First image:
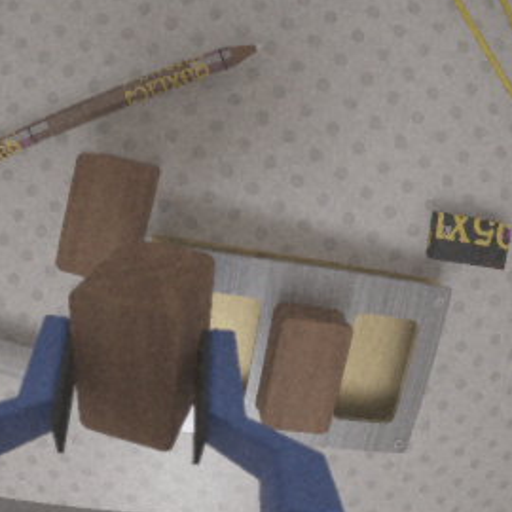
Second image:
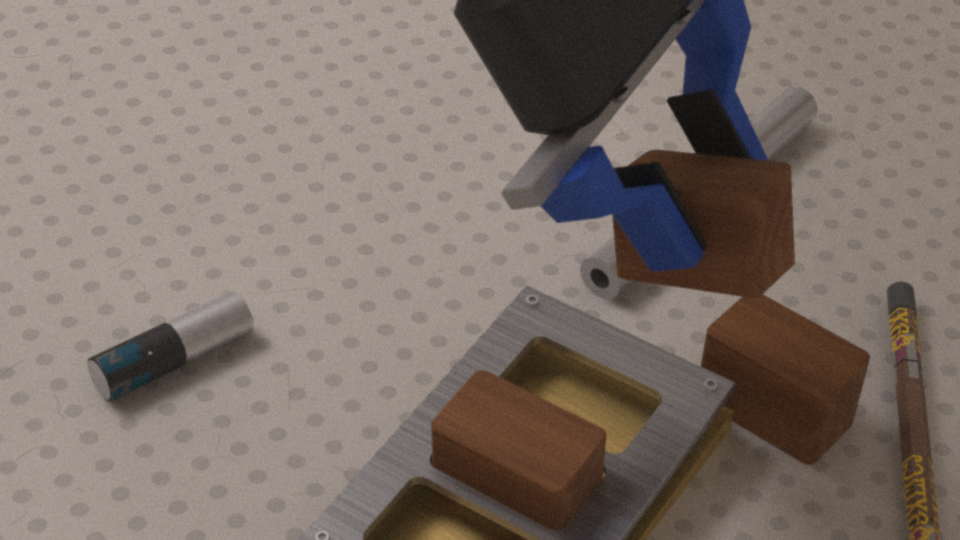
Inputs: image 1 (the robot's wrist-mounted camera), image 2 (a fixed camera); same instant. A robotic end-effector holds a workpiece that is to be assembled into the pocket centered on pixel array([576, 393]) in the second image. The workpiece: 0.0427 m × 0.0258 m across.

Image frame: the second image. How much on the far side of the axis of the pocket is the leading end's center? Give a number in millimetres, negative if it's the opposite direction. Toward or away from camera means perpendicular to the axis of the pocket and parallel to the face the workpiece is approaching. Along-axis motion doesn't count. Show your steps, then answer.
The second image: leading end at (705, 270), pocket at (576, 393)
The first image: leading end at (164, 314), pocket at (216, 351)
Let g be the gap along the axis, d the offset away from the second image's camera, and s the offset to the right in the second image
s ≈ 32.4 mm
In the second image it looks 35.1 mm out along the axis: 0.65 g + 0.76 d - 0.04 s = 35.1
In the first image it looks -12.9 mm across the axis (right is positive): -0.98 d - 0.2 s = -12.9
Solving: g = 48.3 mm, d = 6.6 mm
Answer: 6.6
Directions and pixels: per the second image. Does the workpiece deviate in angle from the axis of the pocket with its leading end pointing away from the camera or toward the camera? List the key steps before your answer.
If it were straight, the workpiece would be seen about 45° from end-on
It's seen about 67° from end-on
Its rear end leans 67 - 45 = 22° away from the camera, so its leading end points toward the camera
Answer: Toward
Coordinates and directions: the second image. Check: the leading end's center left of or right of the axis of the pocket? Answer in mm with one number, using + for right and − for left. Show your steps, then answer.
Leading end at (705, 270), pocket at (576, 393)
Gap along the axis ≈ 48.0 mm
Pushed straight in, it lands at (690, 387)
Its miss has a component of 112.9 px right
Scale that way ≈ 3.49 px/mm
Offset = 112.9 / 3.49 = 32.3 mm
Answer: 32.3
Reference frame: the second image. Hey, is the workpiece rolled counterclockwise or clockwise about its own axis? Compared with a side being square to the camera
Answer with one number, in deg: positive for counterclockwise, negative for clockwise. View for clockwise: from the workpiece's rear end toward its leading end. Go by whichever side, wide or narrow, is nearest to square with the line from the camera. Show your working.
Across its leading end, its midline runs from (637, 261) to (777, 280)
Square to the camera, that would run from (628, 275) to (783, 265)
So it's rolled about 27° clockwise
Answer: -27
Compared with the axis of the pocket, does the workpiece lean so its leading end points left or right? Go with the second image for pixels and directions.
Right
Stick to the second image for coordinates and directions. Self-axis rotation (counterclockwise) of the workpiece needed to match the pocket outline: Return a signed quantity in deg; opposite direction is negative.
-2
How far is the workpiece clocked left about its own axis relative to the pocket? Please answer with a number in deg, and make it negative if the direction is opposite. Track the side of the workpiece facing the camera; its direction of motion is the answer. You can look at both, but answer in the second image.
-2
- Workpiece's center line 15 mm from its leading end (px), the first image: (144, 346)
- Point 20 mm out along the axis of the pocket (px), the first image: (219, 372)
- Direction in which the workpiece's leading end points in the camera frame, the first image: [0.36, -0.50, 0.79]
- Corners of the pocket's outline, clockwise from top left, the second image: (536, 332), (667, 395), (618, 457), (486, 391)
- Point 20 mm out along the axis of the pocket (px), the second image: (579, 346)
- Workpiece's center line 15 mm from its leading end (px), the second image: (702, 218)
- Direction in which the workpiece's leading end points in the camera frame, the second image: [0.11, 0.92, 0.39]
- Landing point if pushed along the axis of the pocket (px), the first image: (172, 275)
